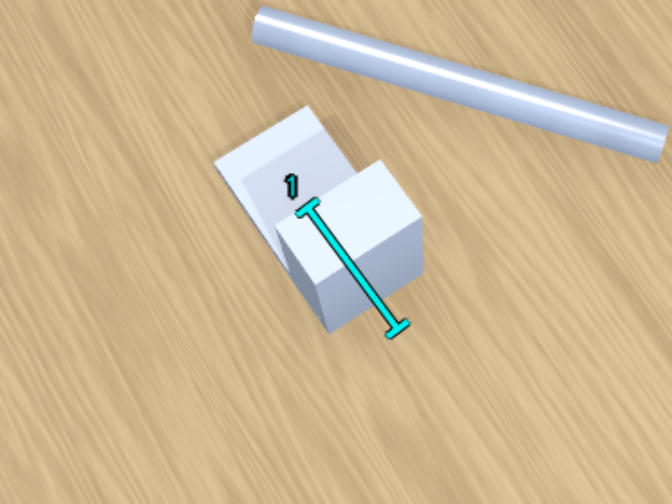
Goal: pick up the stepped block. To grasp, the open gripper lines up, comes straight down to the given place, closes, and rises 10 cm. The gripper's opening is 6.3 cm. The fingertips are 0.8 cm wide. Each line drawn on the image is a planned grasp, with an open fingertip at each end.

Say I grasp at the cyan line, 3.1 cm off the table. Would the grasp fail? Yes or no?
No
